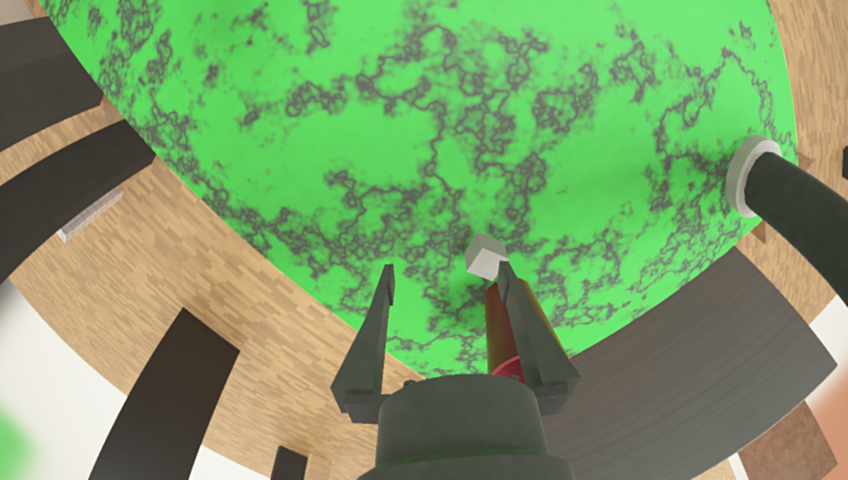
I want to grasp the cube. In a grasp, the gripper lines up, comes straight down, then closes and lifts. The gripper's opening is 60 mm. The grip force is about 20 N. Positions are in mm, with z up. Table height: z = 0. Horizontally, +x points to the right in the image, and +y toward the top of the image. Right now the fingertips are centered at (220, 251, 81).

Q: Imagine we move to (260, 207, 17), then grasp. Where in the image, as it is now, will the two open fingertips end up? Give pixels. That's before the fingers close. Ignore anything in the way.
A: (451, 267) and (522, 265)

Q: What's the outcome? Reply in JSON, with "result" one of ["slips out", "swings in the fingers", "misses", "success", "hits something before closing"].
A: {"result": "success"}

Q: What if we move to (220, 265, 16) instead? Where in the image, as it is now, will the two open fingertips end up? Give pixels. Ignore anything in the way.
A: (400, 202) and (483, 200)

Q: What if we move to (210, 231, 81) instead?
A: (379, 299) and (477, 296)

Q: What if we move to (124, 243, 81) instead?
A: (249, 280) and (335, 281)

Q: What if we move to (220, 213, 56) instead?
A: (399, 294) and (484, 291)
